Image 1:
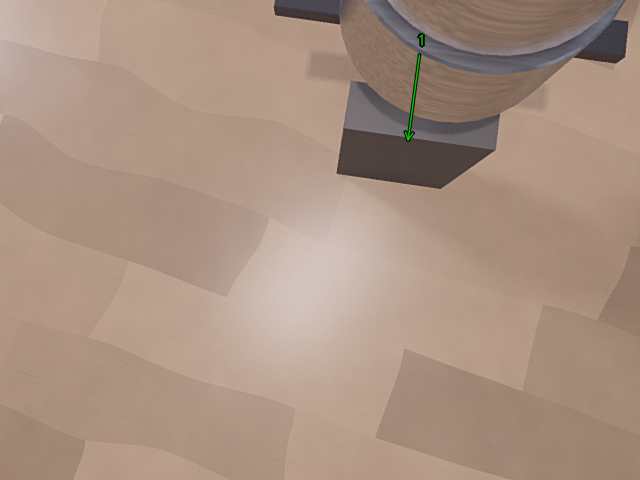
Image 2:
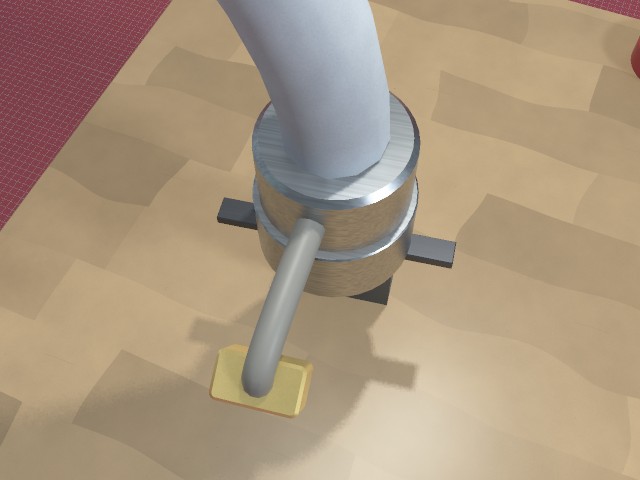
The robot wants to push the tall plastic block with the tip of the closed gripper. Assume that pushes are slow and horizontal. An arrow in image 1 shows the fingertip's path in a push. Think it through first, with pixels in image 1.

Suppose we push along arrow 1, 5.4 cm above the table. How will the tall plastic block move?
Center of mass: (403, 144)
Path: (419, 54) to (408, 140)
The push is 5.4 cm up, and the edge of the base is 1.1 cm past the center of mass.
Tipping takes table friction over about 0.2, and most tables have more.
Answer: It starts to tip over.
